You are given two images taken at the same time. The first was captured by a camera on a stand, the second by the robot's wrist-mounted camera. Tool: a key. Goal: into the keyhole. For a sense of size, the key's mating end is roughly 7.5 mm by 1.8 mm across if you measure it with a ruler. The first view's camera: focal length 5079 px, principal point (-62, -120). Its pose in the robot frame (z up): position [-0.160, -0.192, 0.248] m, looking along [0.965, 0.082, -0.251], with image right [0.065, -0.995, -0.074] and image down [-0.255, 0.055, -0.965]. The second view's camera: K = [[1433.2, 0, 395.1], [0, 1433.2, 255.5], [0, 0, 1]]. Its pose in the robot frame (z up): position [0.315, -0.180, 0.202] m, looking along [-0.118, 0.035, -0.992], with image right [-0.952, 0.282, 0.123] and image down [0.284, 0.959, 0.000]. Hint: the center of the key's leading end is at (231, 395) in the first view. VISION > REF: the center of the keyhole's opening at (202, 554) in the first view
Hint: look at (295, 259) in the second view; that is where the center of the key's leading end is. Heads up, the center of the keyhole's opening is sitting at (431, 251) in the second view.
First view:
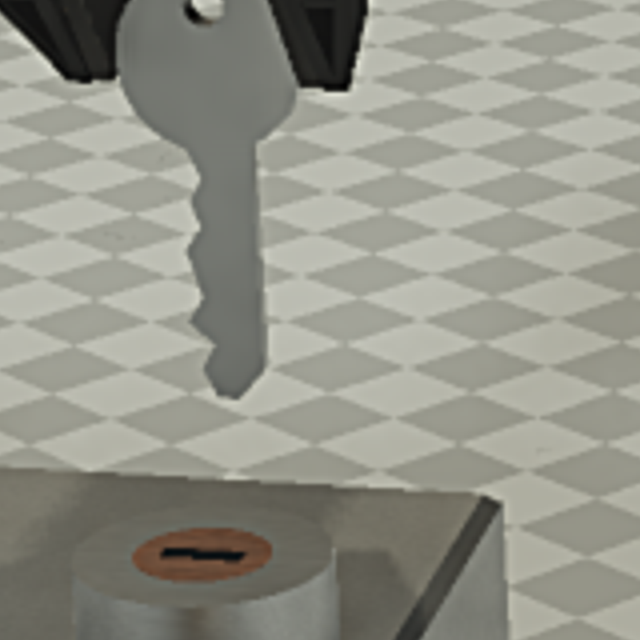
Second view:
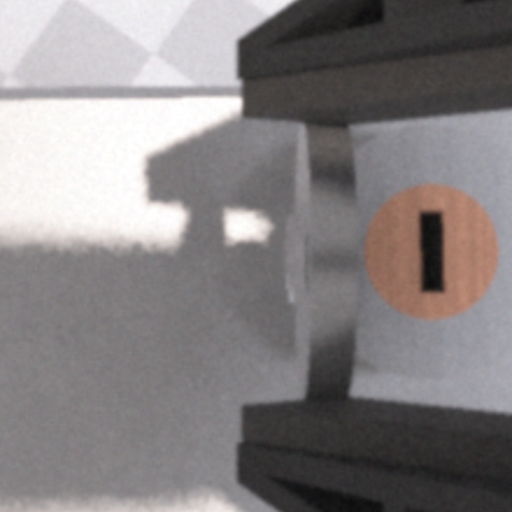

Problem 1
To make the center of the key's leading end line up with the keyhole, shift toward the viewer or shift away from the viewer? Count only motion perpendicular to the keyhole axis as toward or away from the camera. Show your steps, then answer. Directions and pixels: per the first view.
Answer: Tip at (231, 395), keyhole at (202, 554)
Gap along the axis ≈ 10.9 mm
Pushed straight in, it lands at (238, 499)
Its miss has a component of 52.9 px away from the viewer
Scale that way ≈ 3.89 px/mm
Offset = 52.9 / 3.89 = 13.6 mm
So: toward
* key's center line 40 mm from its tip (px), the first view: (207, 3)
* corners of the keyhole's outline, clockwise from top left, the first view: (165, 547), (247, 552), (240, 562), (158, 557)
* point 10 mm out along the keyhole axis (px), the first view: (196, 457)
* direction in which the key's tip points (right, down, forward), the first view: [0.07, 0.97, 0.25]
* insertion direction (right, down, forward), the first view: [0.07, 0.97, 0.25]
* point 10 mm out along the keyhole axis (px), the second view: (447, 251)
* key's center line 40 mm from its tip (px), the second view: (329, 261)
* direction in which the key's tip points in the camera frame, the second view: [-0.12, 0.00, 0.99]
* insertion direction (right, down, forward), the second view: [-0.12, 0.00, 0.99]
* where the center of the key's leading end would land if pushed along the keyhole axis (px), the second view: (289, 259)
